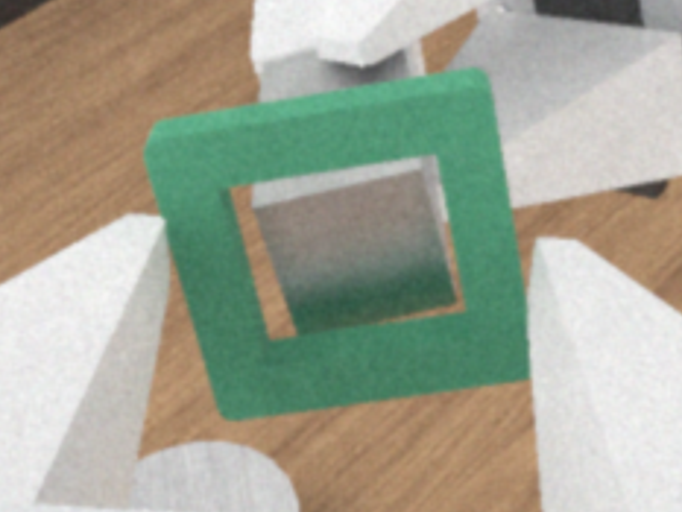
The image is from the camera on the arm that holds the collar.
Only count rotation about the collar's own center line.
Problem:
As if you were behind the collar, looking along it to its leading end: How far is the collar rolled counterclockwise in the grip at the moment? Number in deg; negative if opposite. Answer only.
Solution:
14
